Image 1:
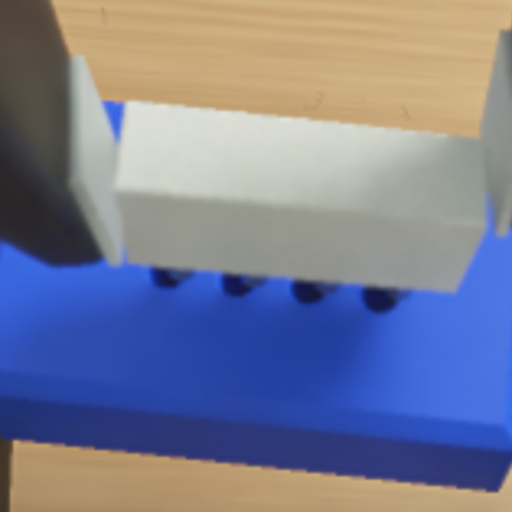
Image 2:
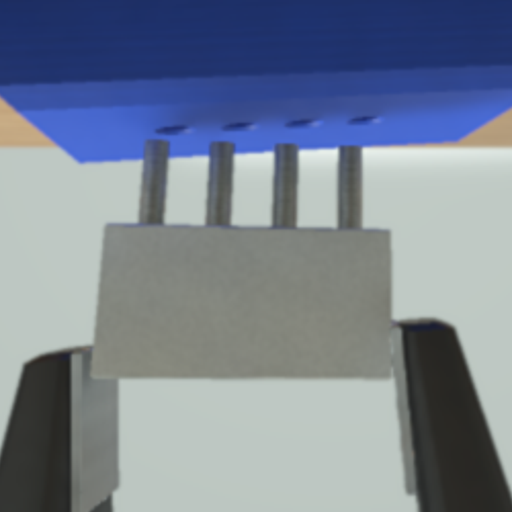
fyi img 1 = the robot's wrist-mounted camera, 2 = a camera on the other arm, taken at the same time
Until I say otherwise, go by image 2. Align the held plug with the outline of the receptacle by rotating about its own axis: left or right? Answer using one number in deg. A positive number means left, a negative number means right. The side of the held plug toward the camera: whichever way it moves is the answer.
-4

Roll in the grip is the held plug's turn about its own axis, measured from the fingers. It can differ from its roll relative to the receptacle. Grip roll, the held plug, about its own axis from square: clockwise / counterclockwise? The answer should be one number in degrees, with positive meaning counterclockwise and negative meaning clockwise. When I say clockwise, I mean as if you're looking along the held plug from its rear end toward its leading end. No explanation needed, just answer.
-8

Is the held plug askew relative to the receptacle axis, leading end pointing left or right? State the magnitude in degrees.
right, 6°

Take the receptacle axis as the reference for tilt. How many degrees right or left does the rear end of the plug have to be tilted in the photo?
6° right.

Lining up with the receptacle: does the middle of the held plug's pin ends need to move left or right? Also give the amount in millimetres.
right, 2.3 mm

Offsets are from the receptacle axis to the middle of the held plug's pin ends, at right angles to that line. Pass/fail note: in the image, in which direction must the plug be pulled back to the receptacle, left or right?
Right

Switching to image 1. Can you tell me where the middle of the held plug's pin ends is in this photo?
(292, 277)

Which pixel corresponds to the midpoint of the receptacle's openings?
(272, 282)

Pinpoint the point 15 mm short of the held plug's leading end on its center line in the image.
(299, 220)

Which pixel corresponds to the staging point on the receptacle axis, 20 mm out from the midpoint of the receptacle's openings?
(259, 202)

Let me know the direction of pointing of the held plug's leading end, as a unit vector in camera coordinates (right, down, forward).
[-0.14, 0.37, 0.92]

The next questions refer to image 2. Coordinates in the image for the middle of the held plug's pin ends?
(254, 144)

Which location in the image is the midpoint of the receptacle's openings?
(272, 125)

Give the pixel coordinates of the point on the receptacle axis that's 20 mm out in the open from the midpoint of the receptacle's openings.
(282, 288)

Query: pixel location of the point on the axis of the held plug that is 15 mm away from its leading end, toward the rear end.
(249, 267)

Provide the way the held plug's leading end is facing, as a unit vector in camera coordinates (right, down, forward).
[0.02, -0.97, 0.25]

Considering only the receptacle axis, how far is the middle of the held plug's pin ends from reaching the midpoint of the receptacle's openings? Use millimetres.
2.3 mm

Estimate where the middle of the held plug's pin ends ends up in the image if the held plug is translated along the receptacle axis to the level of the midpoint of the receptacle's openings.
(253, 126)

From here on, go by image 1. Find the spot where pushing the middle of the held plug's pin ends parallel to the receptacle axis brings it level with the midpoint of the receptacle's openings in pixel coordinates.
(293, 285)
